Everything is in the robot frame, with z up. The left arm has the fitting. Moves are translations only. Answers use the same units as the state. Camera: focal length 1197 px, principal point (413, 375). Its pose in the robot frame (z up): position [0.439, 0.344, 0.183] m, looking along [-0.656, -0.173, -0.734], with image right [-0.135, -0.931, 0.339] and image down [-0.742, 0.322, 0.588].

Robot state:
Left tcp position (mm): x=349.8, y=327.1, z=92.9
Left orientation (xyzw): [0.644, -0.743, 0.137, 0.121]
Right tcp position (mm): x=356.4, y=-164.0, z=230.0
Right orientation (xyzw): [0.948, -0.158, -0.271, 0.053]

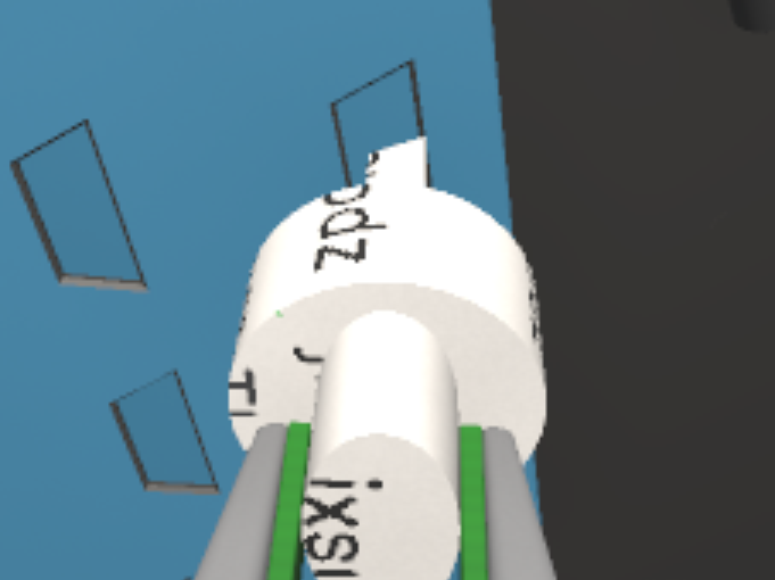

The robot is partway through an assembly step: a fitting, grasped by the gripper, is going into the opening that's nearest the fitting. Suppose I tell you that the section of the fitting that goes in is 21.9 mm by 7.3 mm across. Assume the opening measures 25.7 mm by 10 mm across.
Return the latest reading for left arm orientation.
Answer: [0.644, -0.743, 0.137, 0.121]

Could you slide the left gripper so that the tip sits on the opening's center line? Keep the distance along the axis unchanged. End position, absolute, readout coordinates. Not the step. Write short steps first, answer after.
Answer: Now at x=349.8, y=327.1, z=92.9
Move by x=5.5, y=0.5, z=-0.1
x: 349.8 + 5.5 = 355.3
y: 327.1 + 0.5 = 327.6
z: 92.9 - 0.1 = 92.8
So: x=355.3, y=327.6, z=92.8
